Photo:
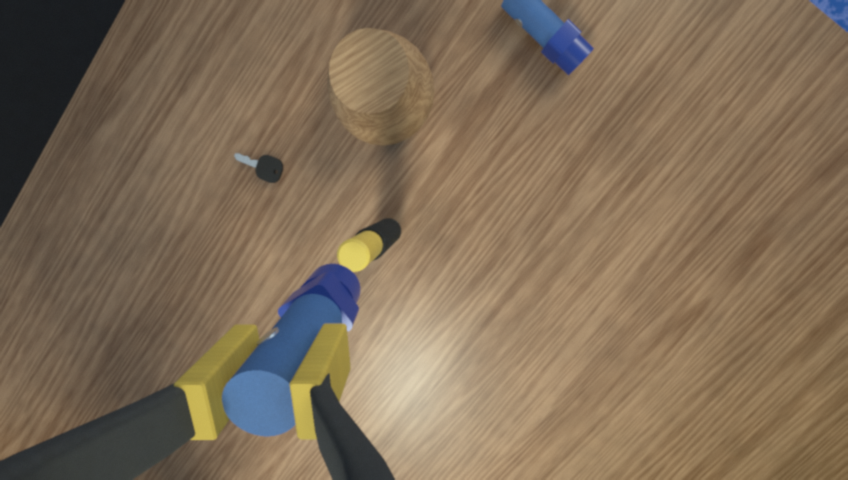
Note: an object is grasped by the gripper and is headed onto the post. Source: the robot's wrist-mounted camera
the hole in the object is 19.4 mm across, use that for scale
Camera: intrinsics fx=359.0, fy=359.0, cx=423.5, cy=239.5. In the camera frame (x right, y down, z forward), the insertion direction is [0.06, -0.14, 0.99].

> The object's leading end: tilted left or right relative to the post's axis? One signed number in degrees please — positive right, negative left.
-3
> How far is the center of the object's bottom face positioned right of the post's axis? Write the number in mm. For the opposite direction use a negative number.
-0.3
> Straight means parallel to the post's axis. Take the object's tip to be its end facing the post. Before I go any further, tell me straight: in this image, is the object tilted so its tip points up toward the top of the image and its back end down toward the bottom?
Yes
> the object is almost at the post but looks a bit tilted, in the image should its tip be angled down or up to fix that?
its tip should be angled down.
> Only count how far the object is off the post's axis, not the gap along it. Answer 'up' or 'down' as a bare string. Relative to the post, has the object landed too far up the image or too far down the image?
down
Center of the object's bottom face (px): (334, 288)
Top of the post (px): (352, 255)
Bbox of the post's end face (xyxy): [338, 242, 366, 269]
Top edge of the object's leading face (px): (332, 263)
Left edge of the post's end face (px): (338, 255)
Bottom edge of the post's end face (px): (353, 269)
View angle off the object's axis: 28°
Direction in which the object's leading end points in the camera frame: [0.02, -0.28, 0.96]
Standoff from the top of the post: 31.2 mm
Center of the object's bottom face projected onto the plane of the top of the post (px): (352, 272)
